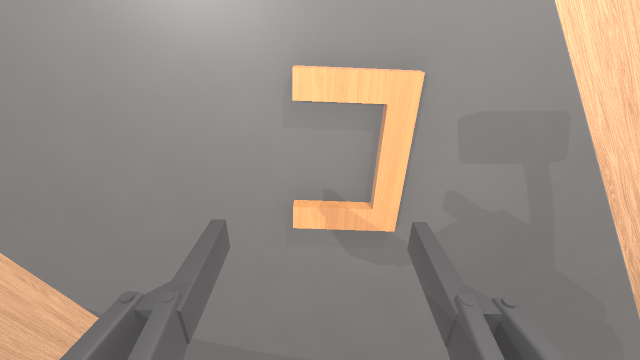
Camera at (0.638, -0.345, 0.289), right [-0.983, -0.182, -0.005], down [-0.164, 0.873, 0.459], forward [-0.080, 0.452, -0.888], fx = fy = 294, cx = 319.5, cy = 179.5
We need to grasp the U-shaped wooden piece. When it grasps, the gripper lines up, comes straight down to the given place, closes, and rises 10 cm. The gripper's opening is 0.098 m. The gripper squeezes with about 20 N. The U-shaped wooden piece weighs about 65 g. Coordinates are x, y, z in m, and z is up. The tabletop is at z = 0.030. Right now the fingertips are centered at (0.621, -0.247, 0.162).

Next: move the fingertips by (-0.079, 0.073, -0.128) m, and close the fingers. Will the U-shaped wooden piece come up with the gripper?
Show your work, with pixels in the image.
Open fingertips: (334, 224) and (427, 225)
Their height above the table: 0.004 m
Way in: a finger hits the U-shaped wooden piece at (335, 222).
Answer: No.
